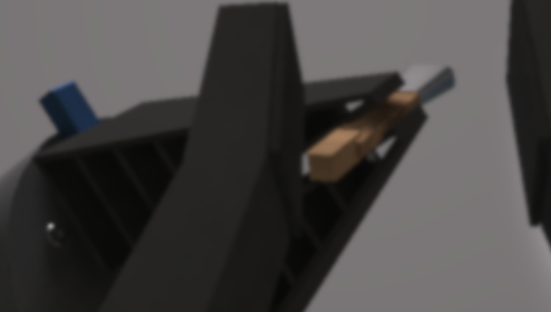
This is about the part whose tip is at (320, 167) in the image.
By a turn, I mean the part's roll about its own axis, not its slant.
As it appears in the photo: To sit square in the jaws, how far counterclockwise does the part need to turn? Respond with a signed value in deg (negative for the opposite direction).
32

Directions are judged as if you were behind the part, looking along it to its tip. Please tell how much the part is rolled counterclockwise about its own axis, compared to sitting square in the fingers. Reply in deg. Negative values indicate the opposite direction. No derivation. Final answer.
32

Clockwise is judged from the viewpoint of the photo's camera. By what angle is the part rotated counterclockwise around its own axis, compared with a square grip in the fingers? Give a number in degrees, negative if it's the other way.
-32

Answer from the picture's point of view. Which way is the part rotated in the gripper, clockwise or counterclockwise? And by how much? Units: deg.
clockwise, 32 deg
